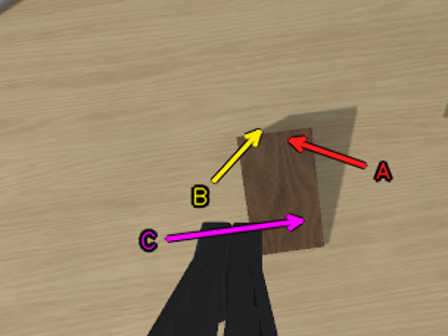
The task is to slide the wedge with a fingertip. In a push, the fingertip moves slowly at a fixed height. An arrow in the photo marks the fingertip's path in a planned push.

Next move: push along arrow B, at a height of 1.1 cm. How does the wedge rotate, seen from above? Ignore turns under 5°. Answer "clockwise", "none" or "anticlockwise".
clockwise
